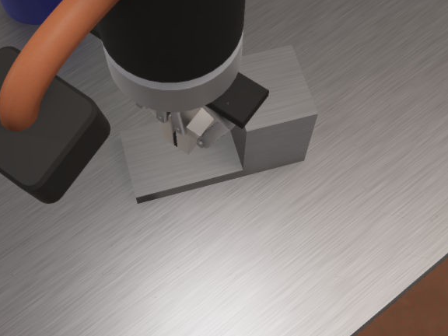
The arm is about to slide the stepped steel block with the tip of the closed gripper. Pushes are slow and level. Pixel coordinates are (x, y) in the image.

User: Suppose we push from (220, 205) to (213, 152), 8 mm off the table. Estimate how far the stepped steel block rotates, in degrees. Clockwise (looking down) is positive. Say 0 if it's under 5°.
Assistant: 30
